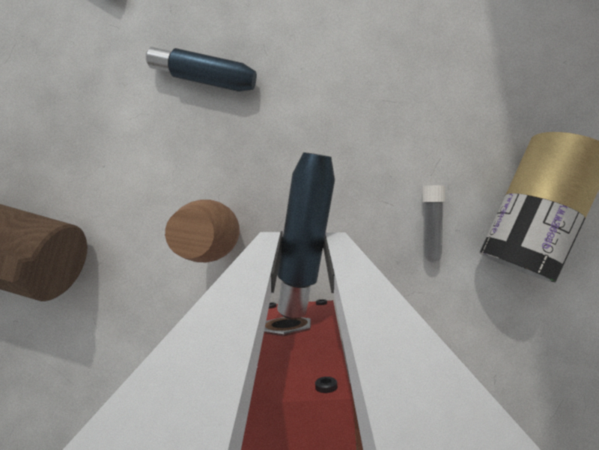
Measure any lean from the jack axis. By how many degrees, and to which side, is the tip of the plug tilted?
12.4° to the left
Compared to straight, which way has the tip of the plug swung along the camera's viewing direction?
Away from the camera
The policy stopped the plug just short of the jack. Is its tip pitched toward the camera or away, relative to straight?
Its tip is pitched away from the camera.
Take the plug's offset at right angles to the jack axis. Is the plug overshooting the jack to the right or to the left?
right
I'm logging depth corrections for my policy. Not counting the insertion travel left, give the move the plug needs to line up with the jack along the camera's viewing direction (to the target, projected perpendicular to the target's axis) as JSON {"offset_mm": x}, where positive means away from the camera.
{"offset_mm": 4.4}
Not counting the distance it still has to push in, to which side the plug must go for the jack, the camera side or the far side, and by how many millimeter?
To the far side, 4.4 mm.
